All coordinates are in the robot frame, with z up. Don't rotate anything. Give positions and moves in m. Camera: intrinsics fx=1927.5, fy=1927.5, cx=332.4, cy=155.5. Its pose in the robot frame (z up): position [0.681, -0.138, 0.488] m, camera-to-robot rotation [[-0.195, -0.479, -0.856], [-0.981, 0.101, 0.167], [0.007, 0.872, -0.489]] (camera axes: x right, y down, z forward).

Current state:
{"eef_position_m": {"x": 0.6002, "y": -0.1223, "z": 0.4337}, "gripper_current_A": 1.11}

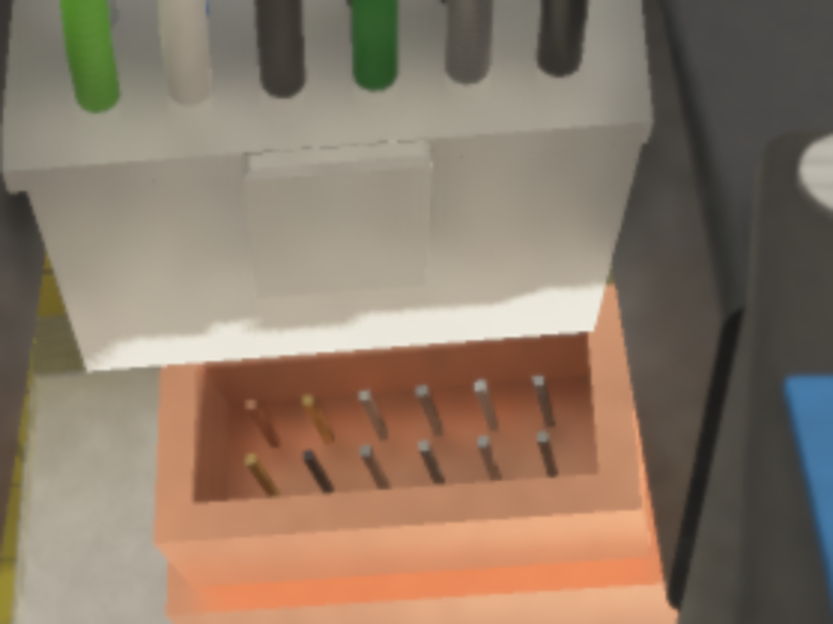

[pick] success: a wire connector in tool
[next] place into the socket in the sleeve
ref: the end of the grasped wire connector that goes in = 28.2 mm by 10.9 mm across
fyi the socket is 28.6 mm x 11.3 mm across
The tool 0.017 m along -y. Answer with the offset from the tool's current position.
{"x": 0.0000, "y": -0.0170, "z": 0.0000}
